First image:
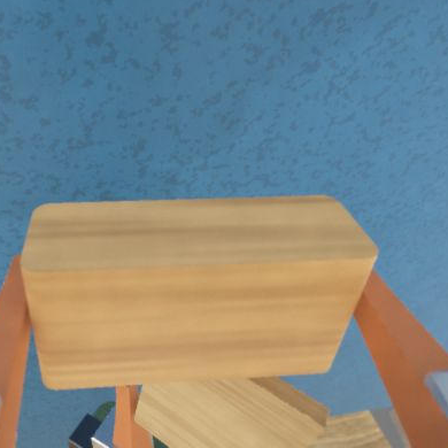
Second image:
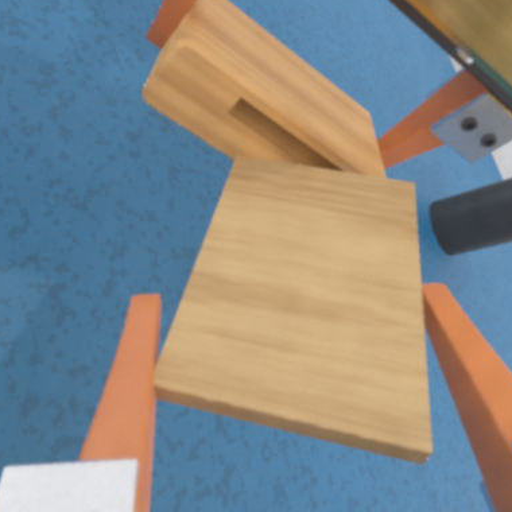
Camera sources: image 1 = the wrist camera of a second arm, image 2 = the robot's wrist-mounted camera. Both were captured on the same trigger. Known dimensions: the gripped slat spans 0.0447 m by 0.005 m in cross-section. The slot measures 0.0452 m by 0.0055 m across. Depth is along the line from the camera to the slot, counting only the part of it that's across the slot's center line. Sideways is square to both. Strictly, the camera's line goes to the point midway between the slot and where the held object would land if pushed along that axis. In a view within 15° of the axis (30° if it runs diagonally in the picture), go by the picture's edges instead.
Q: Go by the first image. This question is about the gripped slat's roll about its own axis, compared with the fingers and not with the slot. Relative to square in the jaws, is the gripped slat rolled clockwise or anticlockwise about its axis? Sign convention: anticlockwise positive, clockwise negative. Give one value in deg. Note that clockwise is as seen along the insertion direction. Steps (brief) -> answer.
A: Across its leading end, its midline runs from [164, 315] to [328, 418]
Square in the fingers, that would run from [163, 316] to [328, 417]
So it's rolled about 1° anticlockwise
Answer: 1
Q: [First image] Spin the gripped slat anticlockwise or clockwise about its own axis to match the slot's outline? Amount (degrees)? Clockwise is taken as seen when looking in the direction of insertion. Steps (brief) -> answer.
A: Across its leading end, its midline runs from [164, 315] to [328, 418]
Matched to the slot, that would run from [152, 363] to [322, 362]
So it's rolled about 36° anticlockwise
Answer: 36° clockwise
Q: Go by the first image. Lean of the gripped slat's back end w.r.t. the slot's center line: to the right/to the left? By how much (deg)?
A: 8° left
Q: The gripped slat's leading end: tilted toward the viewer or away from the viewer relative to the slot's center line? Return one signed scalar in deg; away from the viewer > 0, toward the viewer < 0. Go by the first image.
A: -4
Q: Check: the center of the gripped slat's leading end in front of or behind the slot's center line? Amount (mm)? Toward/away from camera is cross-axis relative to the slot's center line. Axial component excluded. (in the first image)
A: 2.7 mm behind
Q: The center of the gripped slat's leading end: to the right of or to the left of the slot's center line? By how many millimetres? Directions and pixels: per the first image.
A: 5.5 mm right
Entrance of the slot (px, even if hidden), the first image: [217, 356]
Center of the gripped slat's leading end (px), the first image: [239, 362]
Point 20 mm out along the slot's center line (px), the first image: [209, 401]
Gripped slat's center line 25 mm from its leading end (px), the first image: [216, 406]
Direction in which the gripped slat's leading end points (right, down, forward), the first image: [0.12, -0.79, -0.60]
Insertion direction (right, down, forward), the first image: [0.02, -0.85, -0.52]
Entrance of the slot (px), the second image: [303, 154]
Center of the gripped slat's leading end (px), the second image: [321, 175]
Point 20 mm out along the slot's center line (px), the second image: [306, 206]
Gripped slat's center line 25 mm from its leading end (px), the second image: [310, 247]
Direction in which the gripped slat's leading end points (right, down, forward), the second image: [0.23, -0.65, 0.72]
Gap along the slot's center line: 3.5 mm
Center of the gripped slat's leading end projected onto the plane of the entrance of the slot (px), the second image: [320, 167]
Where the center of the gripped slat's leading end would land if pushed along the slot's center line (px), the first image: [241, 354]
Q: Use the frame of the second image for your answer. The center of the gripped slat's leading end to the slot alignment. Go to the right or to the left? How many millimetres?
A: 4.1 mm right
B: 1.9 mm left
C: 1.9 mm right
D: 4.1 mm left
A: D
